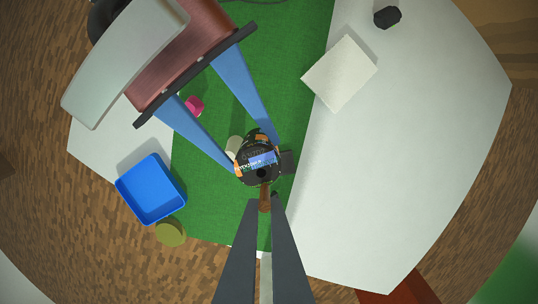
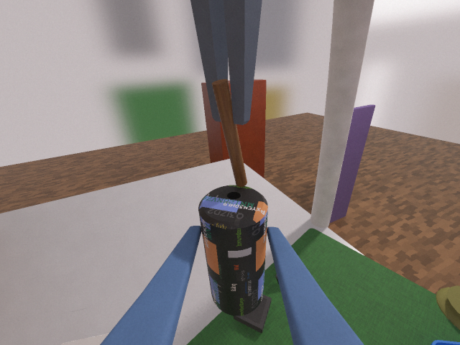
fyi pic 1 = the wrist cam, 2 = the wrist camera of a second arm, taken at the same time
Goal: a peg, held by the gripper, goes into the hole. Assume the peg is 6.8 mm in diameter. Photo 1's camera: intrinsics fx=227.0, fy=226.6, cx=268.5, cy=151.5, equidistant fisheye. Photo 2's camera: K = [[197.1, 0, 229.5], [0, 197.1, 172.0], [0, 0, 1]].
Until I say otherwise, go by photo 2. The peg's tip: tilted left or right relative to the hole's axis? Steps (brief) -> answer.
Tip at [241, 182]
50 mm back along its center line: [223, 98]
If it were straight, that would be at [239, 91]
The difference has a component of 15.9 px left
At about 2.22 px/mm, that's 15.9 / 2.22 = 7.2 mm
Its rear end leans asin(7.2 / 50) = 8° that way, so its tip points right
=> Right
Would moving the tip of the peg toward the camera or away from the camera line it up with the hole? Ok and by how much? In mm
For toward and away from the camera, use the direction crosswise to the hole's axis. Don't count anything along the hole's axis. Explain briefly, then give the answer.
Photo 2: tip at [241, 182], hole at [233, 194]
Photo 1: tip at [264, 187], hole at [261, 173]
Let g be the gap along the axis, d the offset away from photo 2's camera, and s the offset to the right in photo 2
s ≈ 4.6 mm
In photo 2 it looks 6.7 mm out along the axis: 0.83 g + 0.56 d - 0.01 s = 6.7
In photo 1 it looks 3.3 mm across the axis (right is positive): 0.64 d - 0.77 s = 3.3
Solving: g = 0.9 mm, d = 10.7 mm
=> Toward, 10.7 mm
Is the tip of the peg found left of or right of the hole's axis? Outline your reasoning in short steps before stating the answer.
Tip at [241, 182], hole at [233, 194]
Gap along the axis ≈ 1.0 mm
Pushed straight in, it lands at [241, 184]
Its miss has a component of 8.1 px right
Scale that way ≈ 1.77 px/mm
Offset = 8.1 / 1.77 = 4.6 mm
=> Right
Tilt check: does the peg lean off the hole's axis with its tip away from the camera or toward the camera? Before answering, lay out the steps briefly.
If it were straight, the peg would be seen about 59° from end-on
It's seen about 48° from end-on
Its rear end leans 59 - 48 = 11° toward the camera, so its tip points away from the camera
=> Away
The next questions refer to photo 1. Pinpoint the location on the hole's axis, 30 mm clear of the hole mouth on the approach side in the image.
[260, 189]
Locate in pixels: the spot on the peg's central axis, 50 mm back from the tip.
[264, 203]
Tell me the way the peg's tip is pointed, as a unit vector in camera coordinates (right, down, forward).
[-0.01, -0.02, 1.00]
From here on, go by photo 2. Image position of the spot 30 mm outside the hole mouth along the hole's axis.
[231, 142]
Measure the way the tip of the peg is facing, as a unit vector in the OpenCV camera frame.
[0.19, 0.76, 0.62]
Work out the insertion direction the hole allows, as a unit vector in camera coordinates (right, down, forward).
[0.05, 0.88, 0.47]
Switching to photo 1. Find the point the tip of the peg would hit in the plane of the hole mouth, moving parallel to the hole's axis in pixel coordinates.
[264, 186]
